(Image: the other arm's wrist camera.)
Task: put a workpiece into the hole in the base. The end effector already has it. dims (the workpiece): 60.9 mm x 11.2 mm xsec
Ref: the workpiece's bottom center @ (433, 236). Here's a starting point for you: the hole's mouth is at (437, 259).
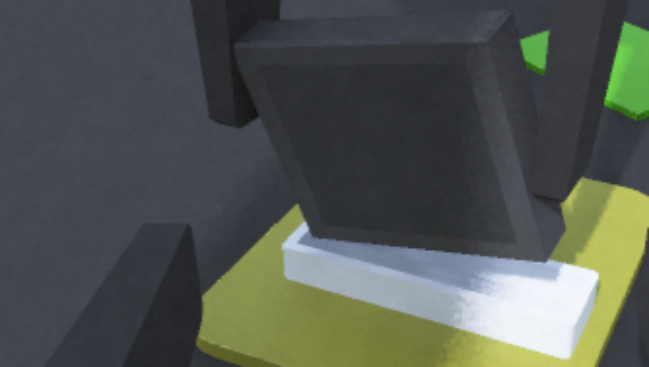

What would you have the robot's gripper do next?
Swing the workpiece's top 17° to the right, pivoting on its bottom. Twist it 6° anticlockwise, as seen from its top. Shift the workpiece 3 mm away from the viewer. Then push it straight in.
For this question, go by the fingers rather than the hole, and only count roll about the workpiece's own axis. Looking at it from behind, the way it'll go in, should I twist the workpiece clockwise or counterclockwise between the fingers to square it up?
counterclockwise
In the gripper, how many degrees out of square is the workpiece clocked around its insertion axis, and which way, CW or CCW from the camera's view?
5° CW
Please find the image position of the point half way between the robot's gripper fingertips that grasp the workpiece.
(393, 148)
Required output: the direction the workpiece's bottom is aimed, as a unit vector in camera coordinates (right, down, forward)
[0.28, 0.78, 0.56]
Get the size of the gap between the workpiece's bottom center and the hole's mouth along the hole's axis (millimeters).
8
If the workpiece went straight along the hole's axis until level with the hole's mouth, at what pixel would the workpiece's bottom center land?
(432, 265)
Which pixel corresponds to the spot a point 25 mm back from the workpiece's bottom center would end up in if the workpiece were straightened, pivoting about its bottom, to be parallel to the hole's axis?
(435, 138)
